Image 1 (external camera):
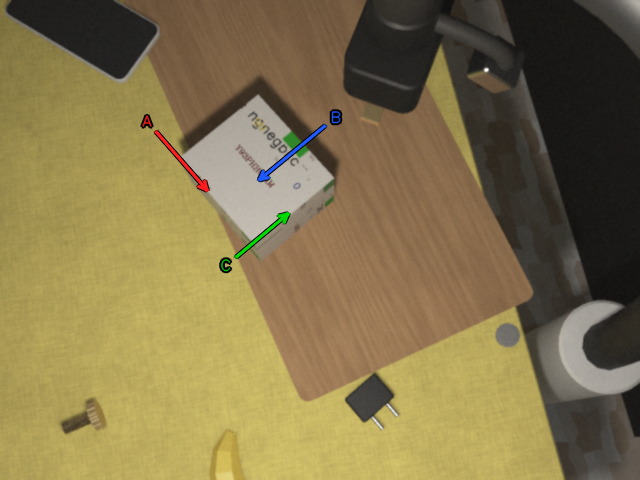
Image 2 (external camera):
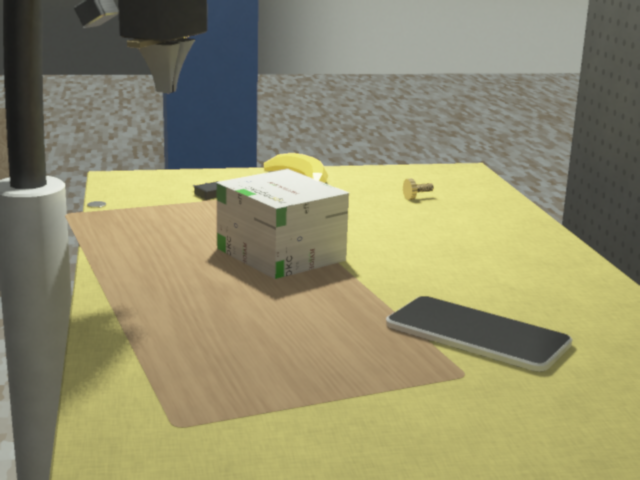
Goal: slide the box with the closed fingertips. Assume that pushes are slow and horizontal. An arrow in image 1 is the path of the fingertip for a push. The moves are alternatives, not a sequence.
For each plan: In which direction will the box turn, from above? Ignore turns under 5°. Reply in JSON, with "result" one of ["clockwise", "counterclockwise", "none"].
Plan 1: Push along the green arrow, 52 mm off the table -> {"result": "counterclockwise"}
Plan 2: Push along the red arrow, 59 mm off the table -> {"result": "counterclockwise"}
